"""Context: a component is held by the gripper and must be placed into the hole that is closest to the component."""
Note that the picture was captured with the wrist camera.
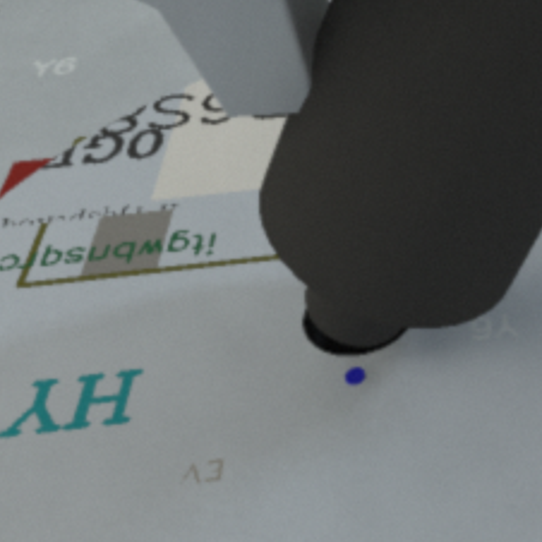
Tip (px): (353, 307)
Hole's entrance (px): (360, 312)
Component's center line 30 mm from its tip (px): (457, 84)
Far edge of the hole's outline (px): (351, 275)
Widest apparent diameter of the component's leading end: 98 px
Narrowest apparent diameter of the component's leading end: 70 px
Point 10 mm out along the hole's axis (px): (343, 242)
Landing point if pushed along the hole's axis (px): (359, 329)
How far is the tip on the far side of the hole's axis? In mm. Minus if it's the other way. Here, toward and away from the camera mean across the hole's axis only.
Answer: -2
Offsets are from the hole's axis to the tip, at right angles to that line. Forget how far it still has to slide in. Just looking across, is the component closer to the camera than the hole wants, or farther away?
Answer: closer
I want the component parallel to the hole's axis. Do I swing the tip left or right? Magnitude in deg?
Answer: Right, 26 degrees
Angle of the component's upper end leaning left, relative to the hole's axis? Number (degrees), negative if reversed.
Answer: -26
